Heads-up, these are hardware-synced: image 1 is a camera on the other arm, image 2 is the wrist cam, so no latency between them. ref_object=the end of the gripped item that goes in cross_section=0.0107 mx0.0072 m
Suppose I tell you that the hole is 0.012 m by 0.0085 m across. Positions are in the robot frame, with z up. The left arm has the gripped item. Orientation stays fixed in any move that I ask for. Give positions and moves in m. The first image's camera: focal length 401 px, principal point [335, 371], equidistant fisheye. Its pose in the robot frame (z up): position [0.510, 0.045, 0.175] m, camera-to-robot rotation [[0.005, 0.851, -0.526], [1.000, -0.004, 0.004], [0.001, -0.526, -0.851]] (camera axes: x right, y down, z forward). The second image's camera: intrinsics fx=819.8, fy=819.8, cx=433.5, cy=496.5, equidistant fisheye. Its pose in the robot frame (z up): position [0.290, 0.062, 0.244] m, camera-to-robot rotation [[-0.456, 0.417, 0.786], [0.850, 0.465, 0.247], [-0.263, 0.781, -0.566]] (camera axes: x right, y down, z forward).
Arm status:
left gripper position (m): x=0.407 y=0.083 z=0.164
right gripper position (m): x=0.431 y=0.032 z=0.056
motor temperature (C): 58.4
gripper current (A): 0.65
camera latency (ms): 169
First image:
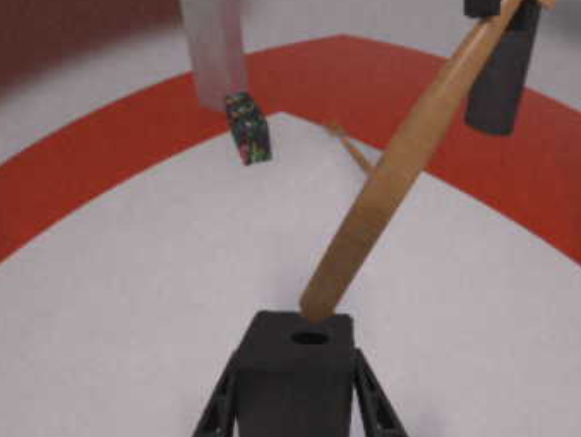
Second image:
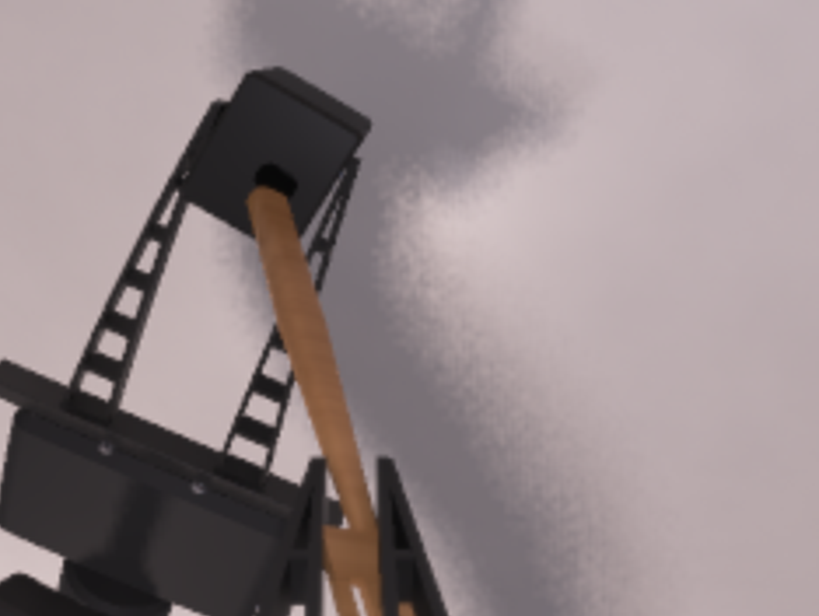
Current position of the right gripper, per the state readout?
x=0.431 y=0.032 z=0.056

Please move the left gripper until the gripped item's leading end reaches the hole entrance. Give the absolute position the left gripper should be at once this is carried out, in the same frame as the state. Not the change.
x=0.409 y=0.083 z=0.155
